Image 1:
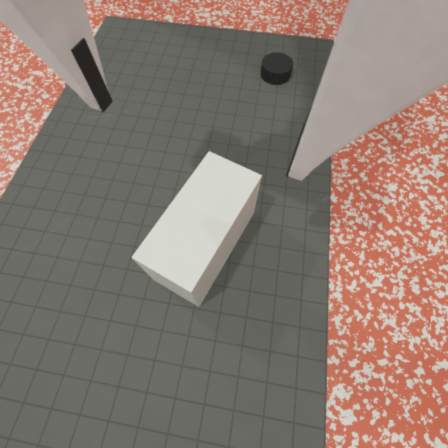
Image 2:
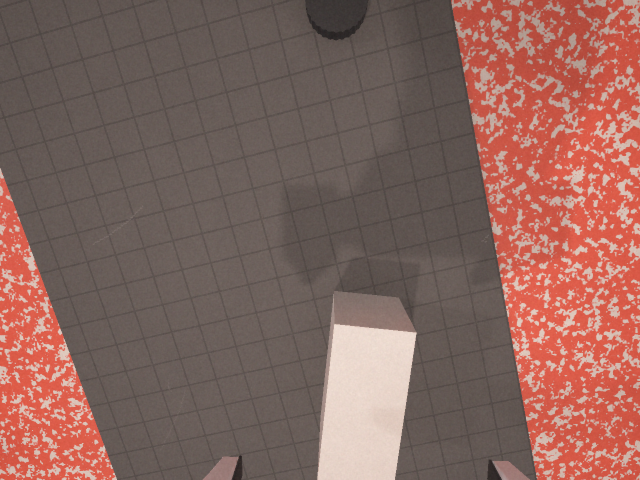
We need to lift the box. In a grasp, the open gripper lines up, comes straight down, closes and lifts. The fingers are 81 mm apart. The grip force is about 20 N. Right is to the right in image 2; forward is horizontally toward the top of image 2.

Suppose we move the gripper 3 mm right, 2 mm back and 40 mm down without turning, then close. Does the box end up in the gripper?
No.
